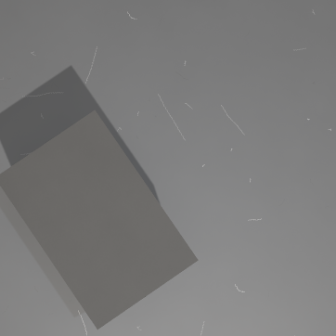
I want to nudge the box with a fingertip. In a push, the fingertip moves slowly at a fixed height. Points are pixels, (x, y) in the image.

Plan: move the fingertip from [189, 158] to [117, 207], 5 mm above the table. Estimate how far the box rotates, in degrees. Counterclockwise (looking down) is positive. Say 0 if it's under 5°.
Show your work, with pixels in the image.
In the image, it goes mostly left.
The center of mass is at [97, 219].
The push's line passes through the center of mass.
Pushing left, through the center of mass, slides it with almost no turn.
Answer: 0
